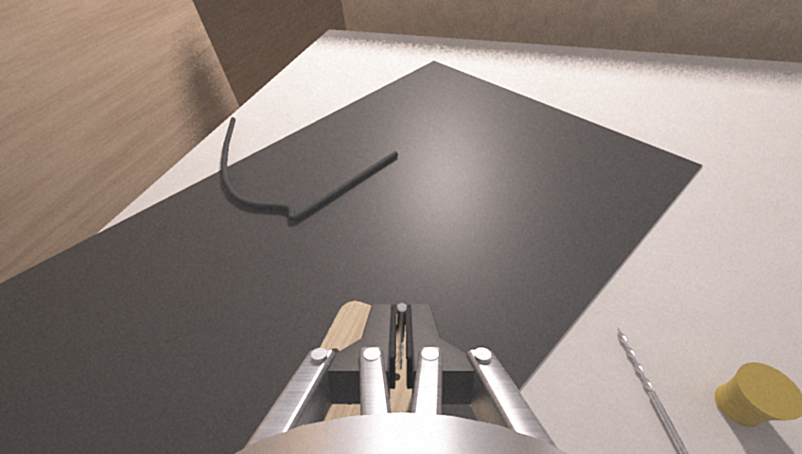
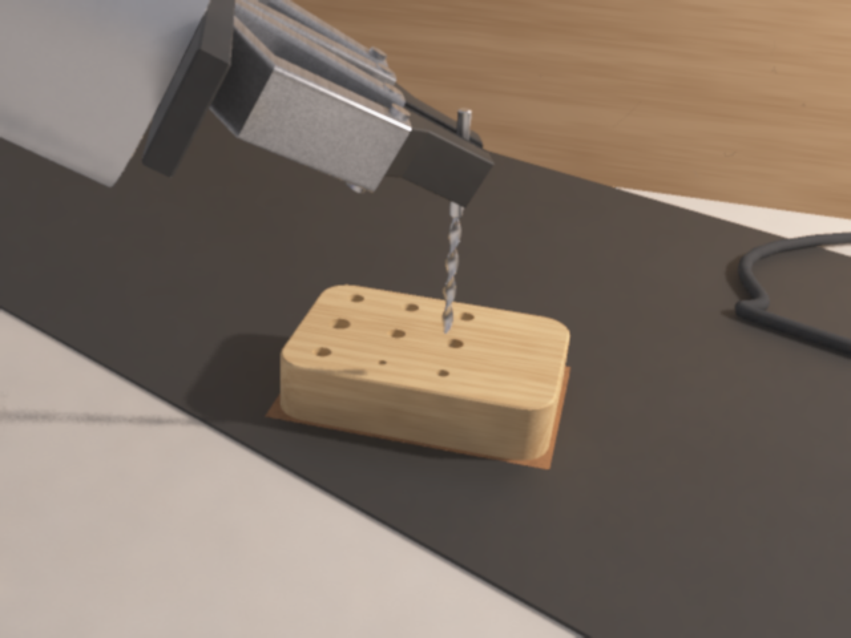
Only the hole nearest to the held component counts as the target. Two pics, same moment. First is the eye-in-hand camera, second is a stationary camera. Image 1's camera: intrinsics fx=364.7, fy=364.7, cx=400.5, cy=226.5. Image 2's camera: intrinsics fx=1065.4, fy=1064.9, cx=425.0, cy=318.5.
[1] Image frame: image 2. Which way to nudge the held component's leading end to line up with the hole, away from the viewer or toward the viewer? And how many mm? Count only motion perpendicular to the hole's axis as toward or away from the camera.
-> away, 1.1 mm
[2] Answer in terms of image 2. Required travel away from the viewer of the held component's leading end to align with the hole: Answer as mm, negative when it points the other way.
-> +1.1
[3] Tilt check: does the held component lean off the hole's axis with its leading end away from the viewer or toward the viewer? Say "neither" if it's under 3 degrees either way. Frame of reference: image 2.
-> neither
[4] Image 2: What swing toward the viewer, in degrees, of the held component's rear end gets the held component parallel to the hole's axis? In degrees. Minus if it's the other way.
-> -2
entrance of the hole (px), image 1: (396, 376)
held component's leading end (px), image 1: (398, 367)
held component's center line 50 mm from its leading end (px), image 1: (401, 320)
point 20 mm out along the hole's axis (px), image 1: (396, 362)
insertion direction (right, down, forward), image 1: [0.00, 0.64, 0.77]
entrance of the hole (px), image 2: (442, 373)
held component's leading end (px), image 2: (446, 331)
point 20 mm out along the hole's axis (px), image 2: (448, 308)
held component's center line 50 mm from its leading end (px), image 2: (461, 152)
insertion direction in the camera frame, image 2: [-0.07, 0.88, 0.48]
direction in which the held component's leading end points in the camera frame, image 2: [-0.06, 0.86, 0.50]
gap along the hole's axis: 13.7 mm
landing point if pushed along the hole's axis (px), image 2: (442, 375)
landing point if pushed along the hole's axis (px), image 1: (398, 377)
